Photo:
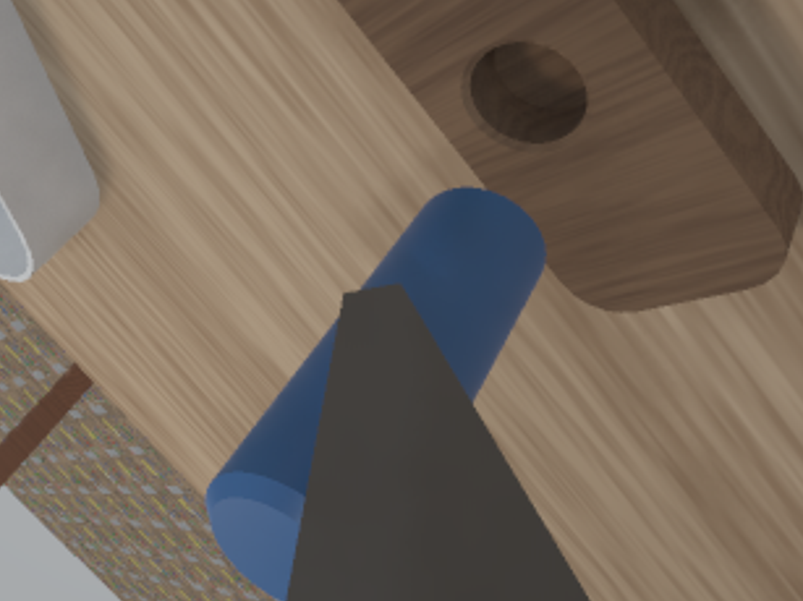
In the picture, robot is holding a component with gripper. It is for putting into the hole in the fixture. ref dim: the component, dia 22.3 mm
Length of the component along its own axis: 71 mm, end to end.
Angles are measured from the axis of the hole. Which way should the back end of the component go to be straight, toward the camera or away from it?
Away from the camera, by 8°.

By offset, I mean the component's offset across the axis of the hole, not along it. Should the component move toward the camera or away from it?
away

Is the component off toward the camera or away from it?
toward

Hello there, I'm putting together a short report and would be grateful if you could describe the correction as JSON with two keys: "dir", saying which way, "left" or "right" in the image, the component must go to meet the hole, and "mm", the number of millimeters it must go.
{"dir": "left", "mm": 8}

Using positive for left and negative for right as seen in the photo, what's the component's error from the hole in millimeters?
-8 mm

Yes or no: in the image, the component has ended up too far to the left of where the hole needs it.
No
